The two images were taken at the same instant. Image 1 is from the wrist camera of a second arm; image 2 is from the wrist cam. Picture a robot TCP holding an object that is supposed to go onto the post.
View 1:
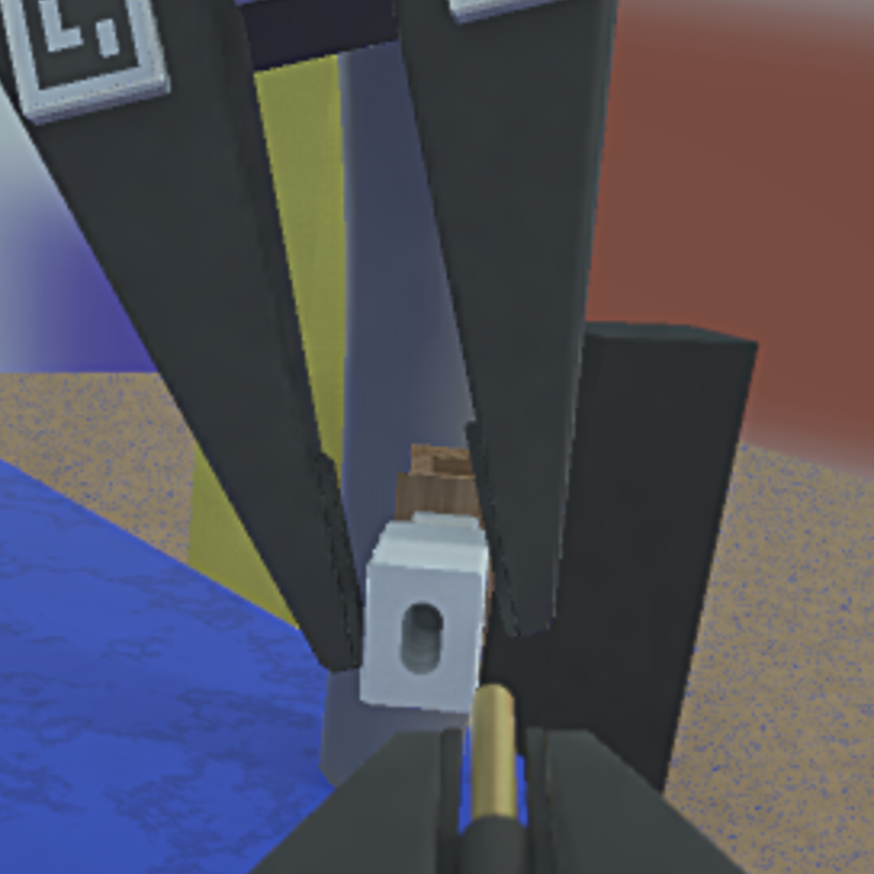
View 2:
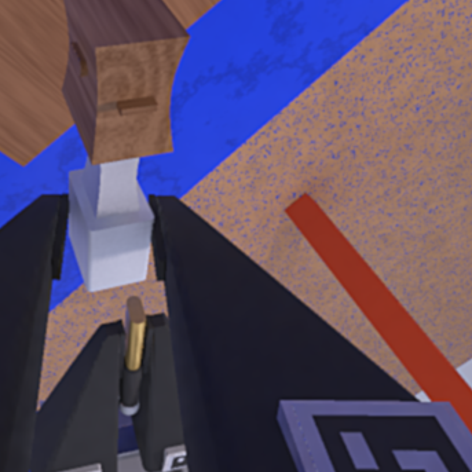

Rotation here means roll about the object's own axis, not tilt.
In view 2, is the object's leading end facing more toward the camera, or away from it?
away
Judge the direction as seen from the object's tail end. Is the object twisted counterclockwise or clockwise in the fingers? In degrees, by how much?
counterclockwise, 17°
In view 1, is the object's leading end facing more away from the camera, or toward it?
toward
